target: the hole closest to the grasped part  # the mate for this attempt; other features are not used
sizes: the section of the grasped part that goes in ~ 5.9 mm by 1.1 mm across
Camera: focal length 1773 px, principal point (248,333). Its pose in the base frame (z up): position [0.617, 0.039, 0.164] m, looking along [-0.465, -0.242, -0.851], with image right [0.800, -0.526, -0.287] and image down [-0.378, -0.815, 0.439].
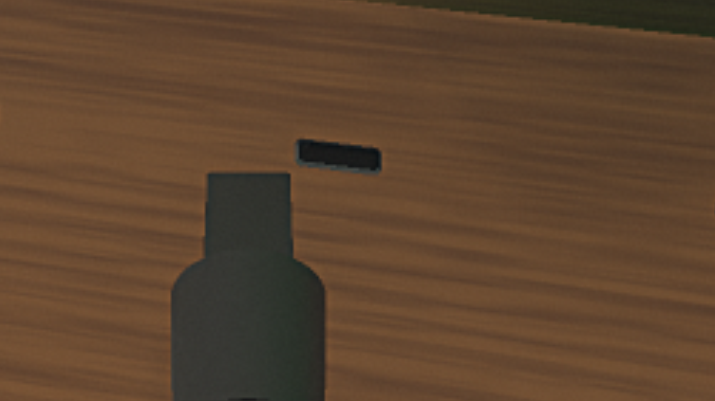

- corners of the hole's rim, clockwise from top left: (298,141), (378,151), (377,172), (298,162)

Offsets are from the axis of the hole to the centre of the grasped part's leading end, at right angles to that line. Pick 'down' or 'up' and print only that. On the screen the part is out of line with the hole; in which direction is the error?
up

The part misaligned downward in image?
No

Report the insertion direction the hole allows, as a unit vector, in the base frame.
[0.00, 0.00, -1.00]

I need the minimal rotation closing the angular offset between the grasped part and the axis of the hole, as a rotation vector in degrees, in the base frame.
[-15, -10, 0]
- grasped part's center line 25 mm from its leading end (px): (248,382)
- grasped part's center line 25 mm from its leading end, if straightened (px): (127,331)

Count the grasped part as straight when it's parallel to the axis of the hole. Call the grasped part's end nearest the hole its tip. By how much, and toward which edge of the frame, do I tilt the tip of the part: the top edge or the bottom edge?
7° toward the bottom edge

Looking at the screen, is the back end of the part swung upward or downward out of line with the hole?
downward
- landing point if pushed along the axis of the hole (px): (306,105)
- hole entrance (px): (338,156)
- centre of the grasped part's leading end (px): (248,178)
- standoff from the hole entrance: 15.9 mm
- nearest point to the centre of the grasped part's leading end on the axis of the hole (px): (284,234)

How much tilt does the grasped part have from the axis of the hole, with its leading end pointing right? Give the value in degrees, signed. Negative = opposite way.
-17

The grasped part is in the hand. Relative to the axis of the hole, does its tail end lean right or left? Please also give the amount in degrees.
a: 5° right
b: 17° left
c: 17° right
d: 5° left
c
